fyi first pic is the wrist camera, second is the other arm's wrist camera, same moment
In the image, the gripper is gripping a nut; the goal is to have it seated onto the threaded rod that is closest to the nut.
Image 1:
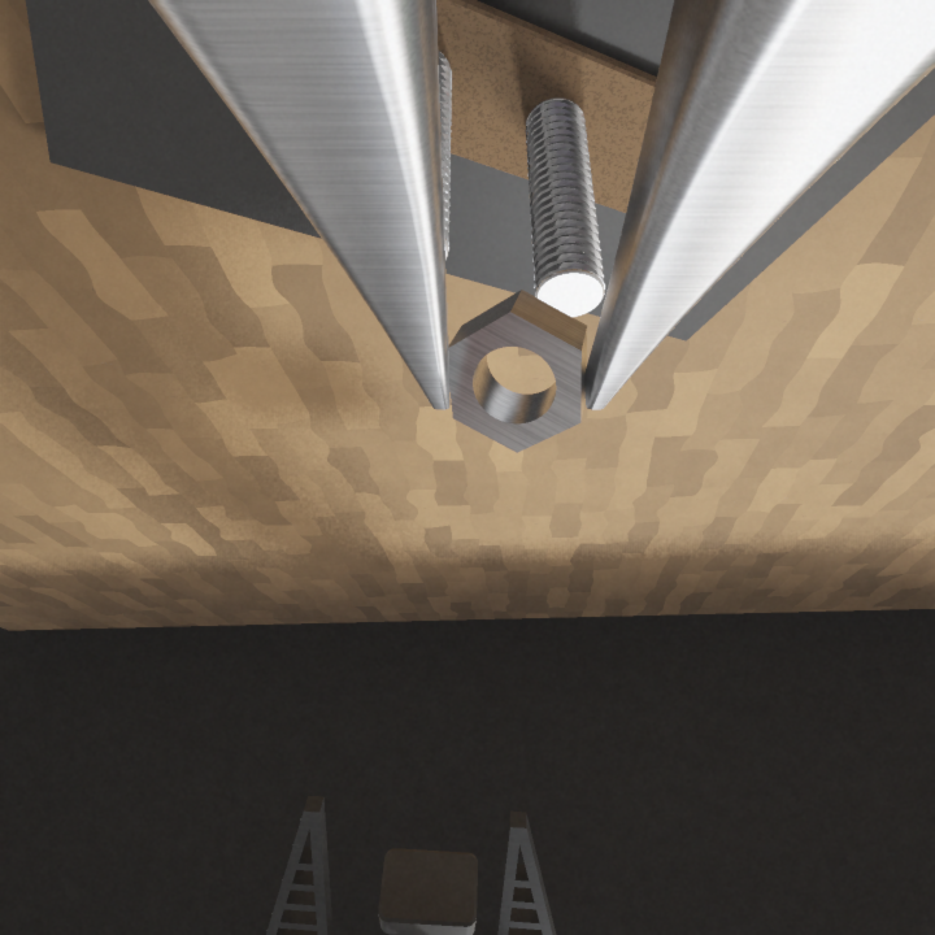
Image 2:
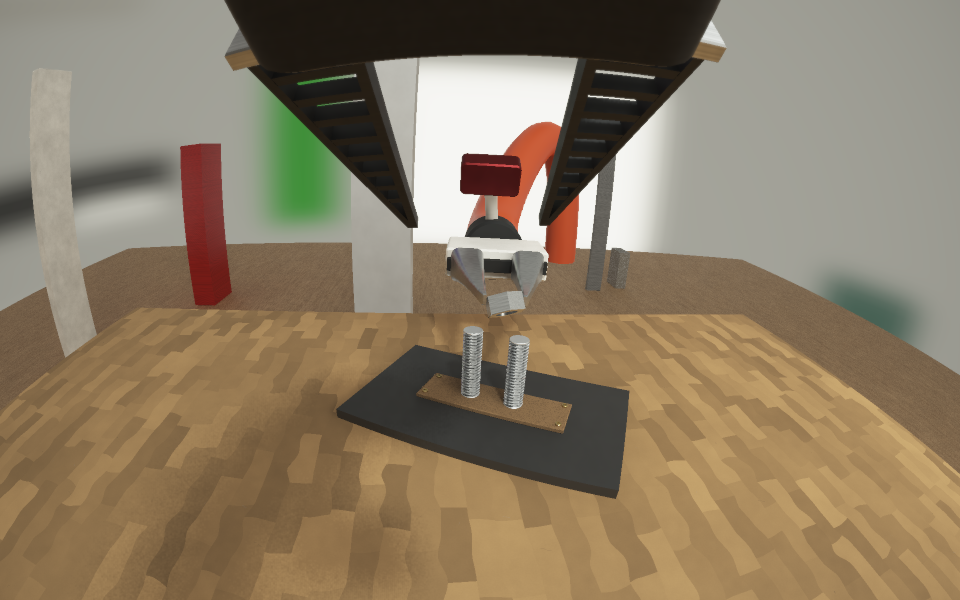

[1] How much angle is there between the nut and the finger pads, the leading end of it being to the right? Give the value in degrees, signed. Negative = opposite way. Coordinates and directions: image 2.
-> 13

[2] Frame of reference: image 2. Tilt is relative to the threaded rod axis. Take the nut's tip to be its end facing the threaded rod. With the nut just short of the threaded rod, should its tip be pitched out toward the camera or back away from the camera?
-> Back away from the camera

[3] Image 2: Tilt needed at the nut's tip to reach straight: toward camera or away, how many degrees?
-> Away, 29°

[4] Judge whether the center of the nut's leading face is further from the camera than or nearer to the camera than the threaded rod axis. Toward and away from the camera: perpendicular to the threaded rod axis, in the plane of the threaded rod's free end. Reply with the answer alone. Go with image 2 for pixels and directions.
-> Further

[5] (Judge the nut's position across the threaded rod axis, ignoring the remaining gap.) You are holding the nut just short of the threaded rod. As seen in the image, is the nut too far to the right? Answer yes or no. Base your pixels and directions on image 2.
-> No

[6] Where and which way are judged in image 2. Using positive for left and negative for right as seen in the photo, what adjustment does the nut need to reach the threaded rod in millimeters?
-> -11 mm

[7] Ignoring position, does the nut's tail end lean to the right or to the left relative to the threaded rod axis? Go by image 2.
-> Left

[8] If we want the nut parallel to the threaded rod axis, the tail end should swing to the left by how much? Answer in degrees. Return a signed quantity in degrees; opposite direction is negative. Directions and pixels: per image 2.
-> -16
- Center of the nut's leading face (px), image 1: [524, 358]
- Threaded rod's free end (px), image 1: [569, 296]
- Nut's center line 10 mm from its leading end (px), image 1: [517, 378]
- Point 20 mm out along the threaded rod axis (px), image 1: [576, 369]
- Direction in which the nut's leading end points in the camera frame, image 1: [0.22, -0.52, 0.83]
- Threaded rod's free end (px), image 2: [519, 339]
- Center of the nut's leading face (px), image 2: [506, 313]
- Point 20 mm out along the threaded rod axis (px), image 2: [522, 314]
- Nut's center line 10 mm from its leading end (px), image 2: [504, 300]
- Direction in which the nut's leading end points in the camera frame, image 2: [0.19, 0.97, -0.17]
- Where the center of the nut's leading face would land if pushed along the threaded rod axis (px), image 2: [504, 337]
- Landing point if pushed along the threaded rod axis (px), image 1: [521, 288]

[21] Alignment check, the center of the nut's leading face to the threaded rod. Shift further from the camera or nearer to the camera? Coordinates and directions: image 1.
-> Further

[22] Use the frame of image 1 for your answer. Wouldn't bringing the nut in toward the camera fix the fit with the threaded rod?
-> No

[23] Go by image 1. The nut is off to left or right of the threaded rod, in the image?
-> Left

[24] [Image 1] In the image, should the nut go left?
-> No
